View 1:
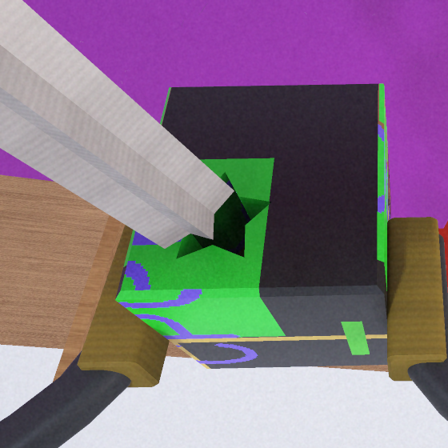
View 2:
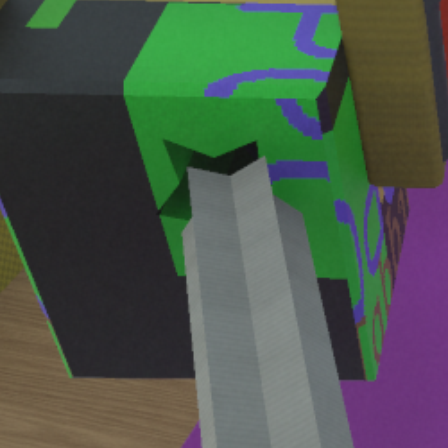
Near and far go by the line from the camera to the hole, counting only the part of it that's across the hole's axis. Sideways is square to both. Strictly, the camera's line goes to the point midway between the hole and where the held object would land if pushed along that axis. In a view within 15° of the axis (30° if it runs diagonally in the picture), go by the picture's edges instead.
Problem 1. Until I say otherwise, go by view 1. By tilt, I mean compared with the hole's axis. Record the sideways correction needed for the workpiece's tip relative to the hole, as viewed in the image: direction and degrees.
Left, 14°

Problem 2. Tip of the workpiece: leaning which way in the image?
Right

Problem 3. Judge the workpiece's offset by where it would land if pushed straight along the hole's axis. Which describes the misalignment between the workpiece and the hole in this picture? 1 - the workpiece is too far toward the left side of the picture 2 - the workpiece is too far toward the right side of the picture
1

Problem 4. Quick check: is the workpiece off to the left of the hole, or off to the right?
It's off to the left.

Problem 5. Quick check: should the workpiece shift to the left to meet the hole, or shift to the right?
It should shift to the right.
